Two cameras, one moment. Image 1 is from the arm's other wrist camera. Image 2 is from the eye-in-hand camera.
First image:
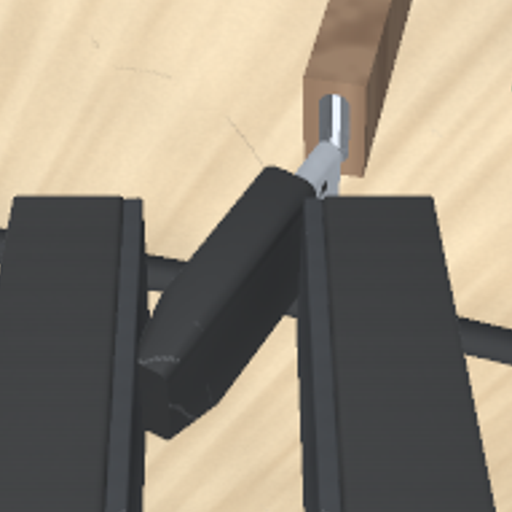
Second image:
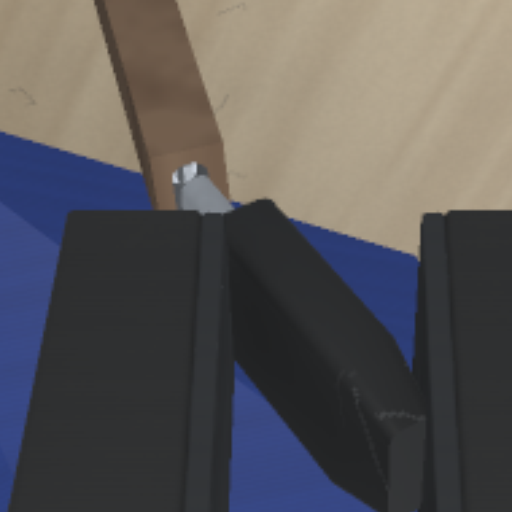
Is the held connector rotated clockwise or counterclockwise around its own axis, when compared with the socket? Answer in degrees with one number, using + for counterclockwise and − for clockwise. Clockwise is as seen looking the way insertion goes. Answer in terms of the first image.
-3
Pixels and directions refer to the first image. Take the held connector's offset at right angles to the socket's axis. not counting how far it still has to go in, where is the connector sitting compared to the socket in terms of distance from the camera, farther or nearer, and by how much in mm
farther, 2.0 mm
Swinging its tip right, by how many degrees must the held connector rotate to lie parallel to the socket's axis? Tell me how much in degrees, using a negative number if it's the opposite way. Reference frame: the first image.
-17
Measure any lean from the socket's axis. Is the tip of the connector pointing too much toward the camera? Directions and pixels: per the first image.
Yes
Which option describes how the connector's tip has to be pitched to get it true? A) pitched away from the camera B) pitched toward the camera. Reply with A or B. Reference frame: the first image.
A
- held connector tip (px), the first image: (329, 172)
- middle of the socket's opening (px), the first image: (334, 129)
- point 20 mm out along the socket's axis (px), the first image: (284, 294)
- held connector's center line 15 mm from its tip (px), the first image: (242, 283)
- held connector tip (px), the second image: (196, 215)
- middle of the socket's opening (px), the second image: (194, 203)
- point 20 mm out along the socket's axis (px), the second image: (252, 394)
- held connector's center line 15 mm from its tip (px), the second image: (299, 337)
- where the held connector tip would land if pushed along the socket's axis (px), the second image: (187, 184)
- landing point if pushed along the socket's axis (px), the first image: (337, 146)
